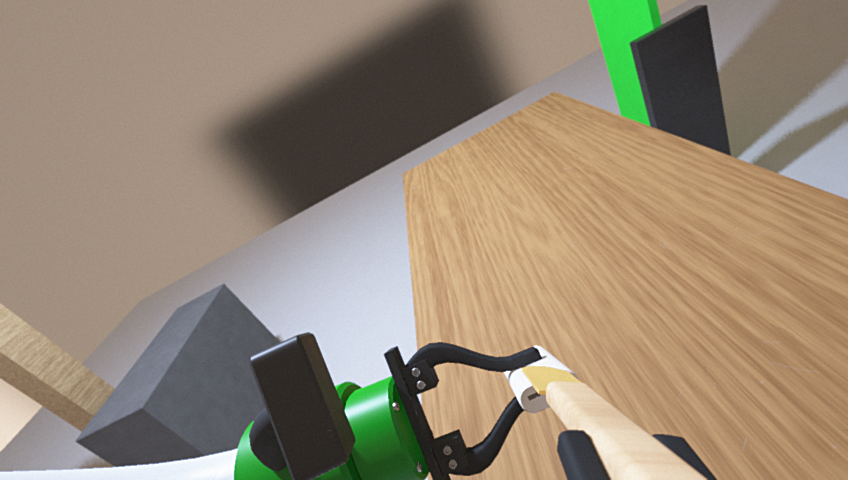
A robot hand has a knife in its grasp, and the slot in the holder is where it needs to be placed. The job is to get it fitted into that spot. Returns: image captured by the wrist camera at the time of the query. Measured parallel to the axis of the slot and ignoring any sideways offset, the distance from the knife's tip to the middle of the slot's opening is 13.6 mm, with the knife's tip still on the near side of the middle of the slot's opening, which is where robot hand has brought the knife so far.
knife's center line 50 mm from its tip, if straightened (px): (568, 398)
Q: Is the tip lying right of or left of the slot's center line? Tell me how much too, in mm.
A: left, 6.1 mm
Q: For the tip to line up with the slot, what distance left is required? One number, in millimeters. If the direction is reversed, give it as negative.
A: -6.1
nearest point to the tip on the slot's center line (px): (553, 398)
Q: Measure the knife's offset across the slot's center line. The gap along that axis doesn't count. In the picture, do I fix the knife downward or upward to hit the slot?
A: Fix it downward in the picture.
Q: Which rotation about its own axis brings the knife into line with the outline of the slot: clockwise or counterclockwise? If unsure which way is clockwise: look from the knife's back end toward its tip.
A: counterclockwise
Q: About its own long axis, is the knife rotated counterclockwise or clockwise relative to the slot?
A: clockwise
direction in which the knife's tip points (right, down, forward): [0.04, 0.10, 0.99]
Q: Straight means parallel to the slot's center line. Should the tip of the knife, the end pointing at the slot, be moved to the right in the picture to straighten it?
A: Yes
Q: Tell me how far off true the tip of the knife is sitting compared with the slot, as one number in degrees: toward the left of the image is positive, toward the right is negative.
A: 2°
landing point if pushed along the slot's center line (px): (534, 360)
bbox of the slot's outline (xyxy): [527, 379, 567, 400]
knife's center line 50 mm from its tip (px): (573, 400)
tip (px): (539, 366)
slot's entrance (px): (547, 390)
